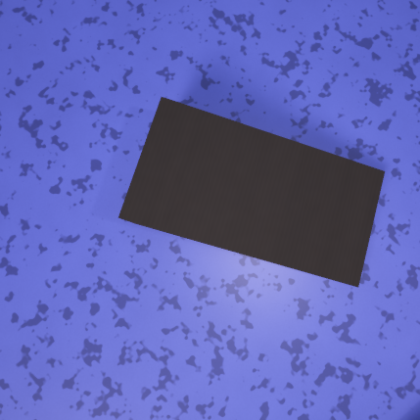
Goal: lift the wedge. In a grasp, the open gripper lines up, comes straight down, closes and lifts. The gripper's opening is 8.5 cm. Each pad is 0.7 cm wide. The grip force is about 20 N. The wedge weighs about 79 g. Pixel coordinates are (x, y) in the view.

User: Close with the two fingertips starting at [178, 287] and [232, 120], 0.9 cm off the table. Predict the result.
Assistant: It's held firmly, and lifts cleanly.
